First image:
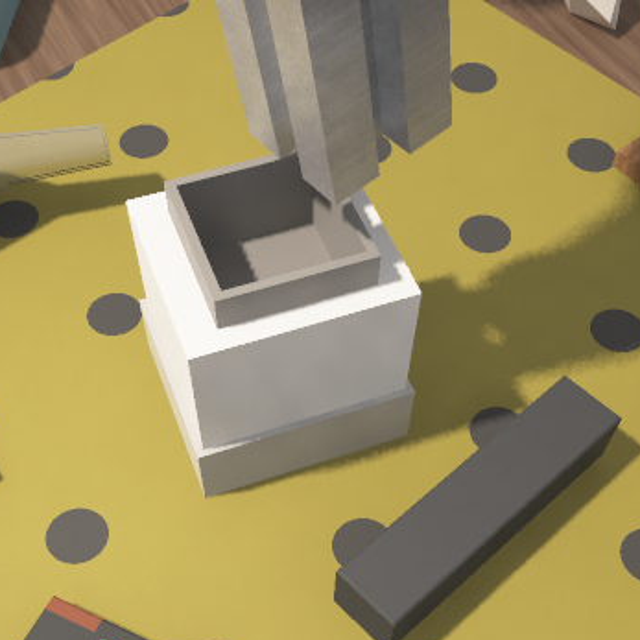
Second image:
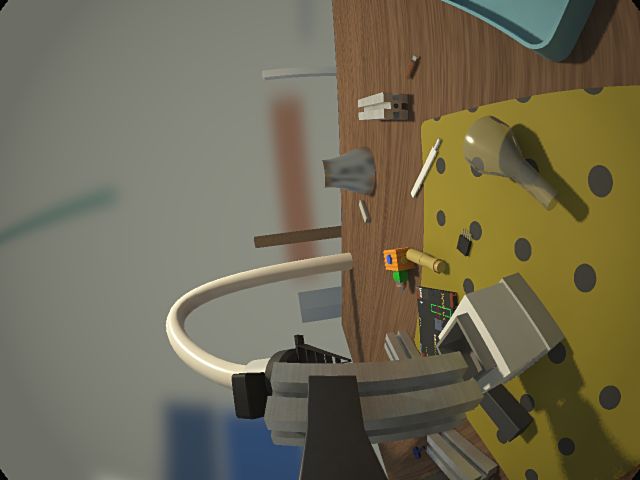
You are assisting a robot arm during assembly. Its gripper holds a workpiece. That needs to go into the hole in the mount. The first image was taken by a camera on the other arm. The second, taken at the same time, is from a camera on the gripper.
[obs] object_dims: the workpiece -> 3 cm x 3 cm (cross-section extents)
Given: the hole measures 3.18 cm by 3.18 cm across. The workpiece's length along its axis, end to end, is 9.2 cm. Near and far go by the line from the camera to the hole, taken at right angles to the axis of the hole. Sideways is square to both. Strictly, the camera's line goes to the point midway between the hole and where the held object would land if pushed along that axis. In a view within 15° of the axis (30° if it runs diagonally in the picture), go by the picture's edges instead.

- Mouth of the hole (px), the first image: (269, 217)
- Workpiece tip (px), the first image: (348, 129)
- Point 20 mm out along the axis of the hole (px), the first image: (266, 136)
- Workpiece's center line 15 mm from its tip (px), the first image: (339, 64)
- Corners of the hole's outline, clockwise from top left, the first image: (176, 185), (313, 151), (367, 251), (221, 291)
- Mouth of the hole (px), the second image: (457, 357)
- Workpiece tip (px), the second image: (460, 390)
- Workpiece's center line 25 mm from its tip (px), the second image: (416, 399)
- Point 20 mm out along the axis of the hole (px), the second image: (428, 368)
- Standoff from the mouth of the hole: 0.0115 m
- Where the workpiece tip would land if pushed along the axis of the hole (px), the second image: (476, 382)
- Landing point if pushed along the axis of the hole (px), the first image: (346, 174)

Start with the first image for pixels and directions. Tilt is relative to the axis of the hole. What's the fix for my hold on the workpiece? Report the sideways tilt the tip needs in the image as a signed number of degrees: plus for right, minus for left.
-10°

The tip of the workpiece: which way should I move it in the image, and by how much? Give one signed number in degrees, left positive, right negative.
10°

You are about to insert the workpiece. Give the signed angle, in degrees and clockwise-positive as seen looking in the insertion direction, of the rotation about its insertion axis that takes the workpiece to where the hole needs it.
+17°

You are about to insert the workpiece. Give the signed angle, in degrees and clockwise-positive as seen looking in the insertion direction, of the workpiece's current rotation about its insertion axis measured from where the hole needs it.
-17°

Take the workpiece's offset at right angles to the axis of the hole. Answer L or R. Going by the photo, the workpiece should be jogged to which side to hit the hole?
L

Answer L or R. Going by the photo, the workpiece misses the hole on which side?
R

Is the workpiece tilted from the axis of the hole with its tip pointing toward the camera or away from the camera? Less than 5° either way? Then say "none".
none

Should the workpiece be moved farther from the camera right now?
No

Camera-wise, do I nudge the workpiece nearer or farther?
nearer

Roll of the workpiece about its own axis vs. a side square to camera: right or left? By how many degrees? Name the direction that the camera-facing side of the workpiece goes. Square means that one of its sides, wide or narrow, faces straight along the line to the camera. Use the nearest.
Right, 32°

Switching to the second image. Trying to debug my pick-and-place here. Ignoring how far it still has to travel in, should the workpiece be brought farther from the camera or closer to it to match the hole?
Farther

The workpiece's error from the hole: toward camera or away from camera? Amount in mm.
Toward camera, 10.0 mm.
